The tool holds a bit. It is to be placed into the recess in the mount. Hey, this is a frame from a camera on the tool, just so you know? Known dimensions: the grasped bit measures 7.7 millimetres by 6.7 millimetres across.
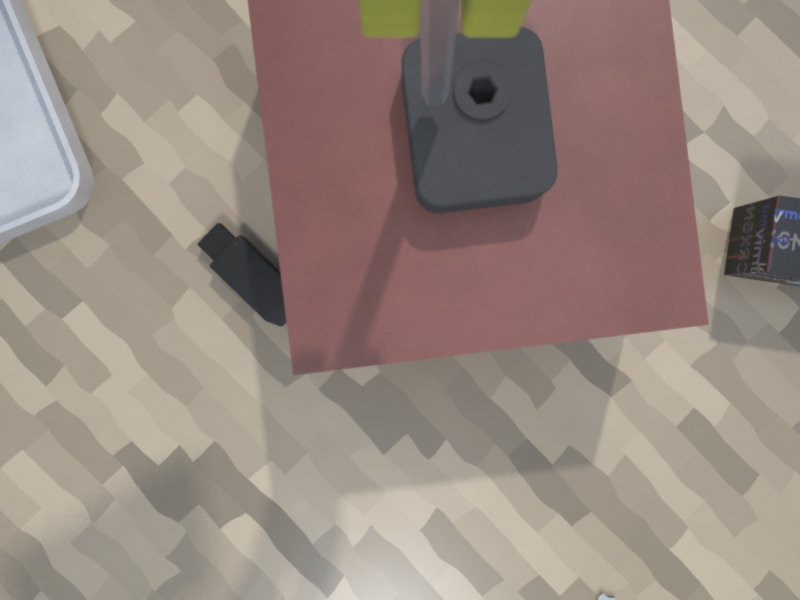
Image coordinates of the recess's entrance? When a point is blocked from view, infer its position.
(482, 90)
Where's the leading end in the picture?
(435, 94)
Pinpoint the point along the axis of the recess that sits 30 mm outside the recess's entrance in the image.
(500, 45)
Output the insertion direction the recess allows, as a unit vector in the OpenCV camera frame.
[0.00, 0.00, 1.00]
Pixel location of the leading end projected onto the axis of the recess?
(485, 83)
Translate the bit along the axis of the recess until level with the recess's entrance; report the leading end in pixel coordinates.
(434, 101)
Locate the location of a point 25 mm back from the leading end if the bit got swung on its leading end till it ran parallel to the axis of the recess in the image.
(441, 57)
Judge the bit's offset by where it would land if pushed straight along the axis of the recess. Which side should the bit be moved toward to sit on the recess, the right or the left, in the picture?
right
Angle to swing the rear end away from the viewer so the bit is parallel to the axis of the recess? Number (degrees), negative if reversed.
1.1
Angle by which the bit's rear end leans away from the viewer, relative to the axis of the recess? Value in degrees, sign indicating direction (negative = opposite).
-1.1
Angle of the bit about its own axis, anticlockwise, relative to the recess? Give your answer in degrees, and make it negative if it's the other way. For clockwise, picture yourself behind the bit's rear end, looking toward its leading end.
-6.9
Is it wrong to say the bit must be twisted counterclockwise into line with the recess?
No
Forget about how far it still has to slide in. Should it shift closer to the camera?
No
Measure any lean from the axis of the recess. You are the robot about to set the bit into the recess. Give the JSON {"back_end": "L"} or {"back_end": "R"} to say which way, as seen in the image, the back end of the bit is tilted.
{"back_end": "L"}
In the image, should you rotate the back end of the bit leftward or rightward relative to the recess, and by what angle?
Rightward, 2.4°
